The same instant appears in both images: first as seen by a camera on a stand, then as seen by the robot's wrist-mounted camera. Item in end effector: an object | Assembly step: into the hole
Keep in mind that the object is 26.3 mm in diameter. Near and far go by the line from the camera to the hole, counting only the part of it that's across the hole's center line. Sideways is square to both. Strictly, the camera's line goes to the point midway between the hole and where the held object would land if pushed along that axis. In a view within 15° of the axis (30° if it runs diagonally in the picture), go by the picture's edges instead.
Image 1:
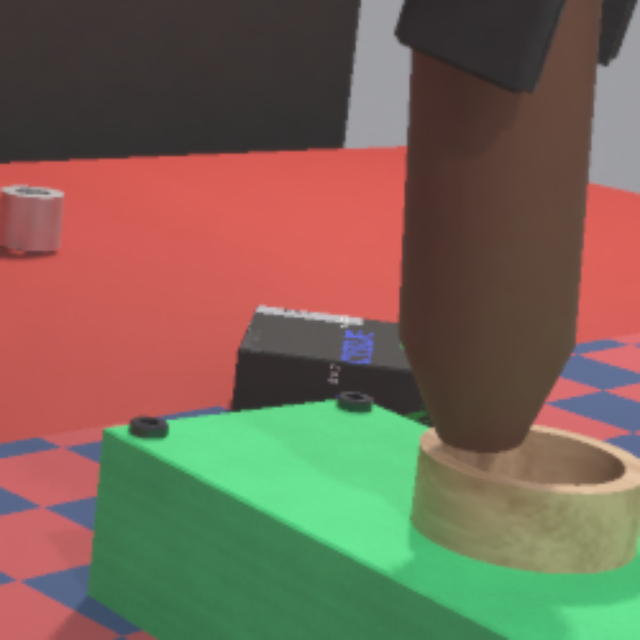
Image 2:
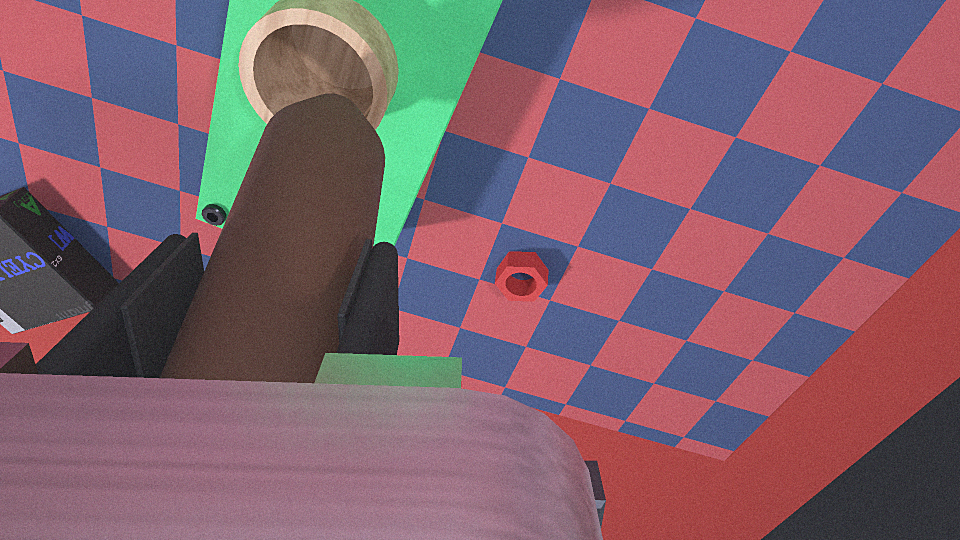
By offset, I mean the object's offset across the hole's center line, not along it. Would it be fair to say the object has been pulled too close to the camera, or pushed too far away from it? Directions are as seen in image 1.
pulled
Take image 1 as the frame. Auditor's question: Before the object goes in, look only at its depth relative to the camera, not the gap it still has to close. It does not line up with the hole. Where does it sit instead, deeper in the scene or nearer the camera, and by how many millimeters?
Nearer the camera, 2 mm
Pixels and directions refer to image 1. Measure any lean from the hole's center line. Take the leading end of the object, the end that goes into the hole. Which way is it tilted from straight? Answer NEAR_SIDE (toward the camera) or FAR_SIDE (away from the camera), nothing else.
FAR_SIDE
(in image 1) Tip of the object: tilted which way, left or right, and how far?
3° to the right
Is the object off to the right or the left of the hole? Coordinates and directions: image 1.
It's off to the left.
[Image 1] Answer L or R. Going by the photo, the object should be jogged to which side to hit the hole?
R
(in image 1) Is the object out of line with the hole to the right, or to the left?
left
